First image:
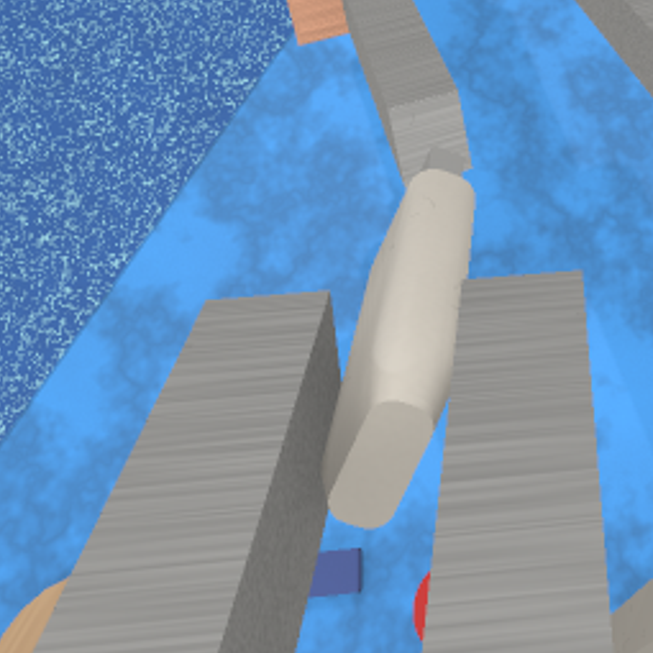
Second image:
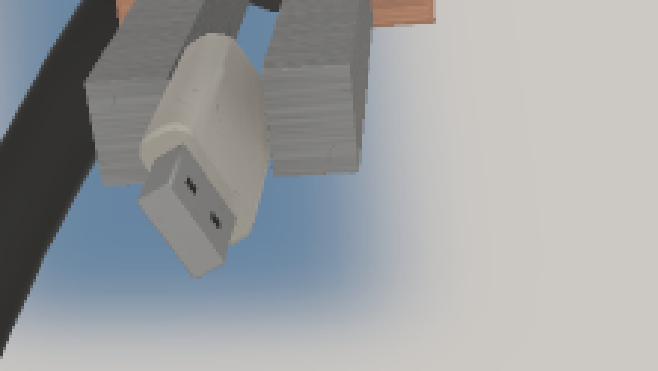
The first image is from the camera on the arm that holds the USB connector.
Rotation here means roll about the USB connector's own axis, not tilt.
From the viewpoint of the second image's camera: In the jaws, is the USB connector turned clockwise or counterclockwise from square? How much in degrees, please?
Counterclockwise, 27 degrees
